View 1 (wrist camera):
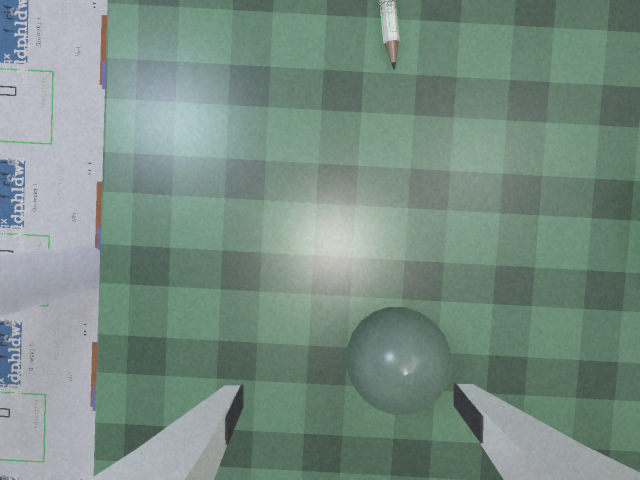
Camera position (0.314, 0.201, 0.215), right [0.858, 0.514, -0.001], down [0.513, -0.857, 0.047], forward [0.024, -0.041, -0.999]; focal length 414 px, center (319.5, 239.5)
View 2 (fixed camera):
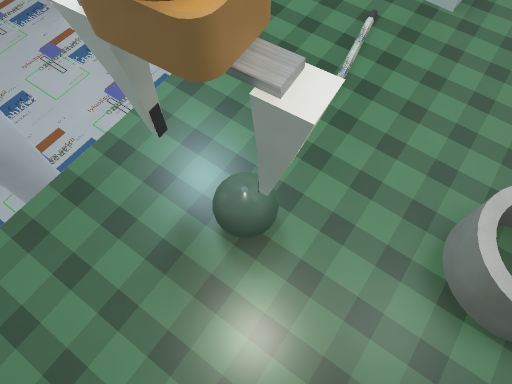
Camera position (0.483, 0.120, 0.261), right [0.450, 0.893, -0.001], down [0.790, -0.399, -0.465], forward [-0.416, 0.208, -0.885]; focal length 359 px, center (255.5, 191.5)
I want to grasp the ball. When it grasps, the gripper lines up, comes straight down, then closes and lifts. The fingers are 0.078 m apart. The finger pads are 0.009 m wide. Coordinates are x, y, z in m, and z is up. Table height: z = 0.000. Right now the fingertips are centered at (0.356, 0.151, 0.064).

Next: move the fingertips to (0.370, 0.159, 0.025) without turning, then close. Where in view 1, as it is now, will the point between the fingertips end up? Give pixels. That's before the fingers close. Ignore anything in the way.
(377, 361)

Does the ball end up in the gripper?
Yes
